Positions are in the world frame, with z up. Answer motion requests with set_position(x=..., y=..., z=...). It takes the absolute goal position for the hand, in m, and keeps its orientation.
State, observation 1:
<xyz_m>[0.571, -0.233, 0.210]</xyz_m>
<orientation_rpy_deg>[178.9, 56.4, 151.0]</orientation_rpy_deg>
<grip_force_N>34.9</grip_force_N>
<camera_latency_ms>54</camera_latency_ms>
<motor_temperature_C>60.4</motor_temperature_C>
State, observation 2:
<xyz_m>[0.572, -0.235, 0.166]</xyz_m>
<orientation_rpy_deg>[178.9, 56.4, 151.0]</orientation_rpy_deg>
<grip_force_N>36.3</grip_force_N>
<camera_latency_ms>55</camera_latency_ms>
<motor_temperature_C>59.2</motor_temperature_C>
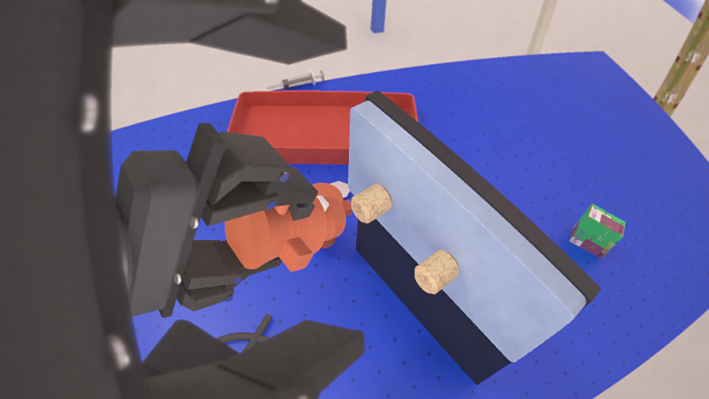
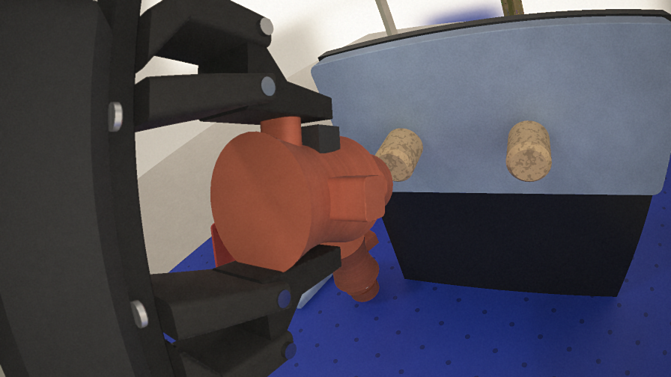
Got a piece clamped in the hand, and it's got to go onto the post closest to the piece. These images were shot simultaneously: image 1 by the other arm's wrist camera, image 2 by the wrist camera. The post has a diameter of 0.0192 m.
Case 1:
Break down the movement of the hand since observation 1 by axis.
[0.001, -0.002, -0.044]
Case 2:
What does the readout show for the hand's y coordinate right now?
-0.235 m
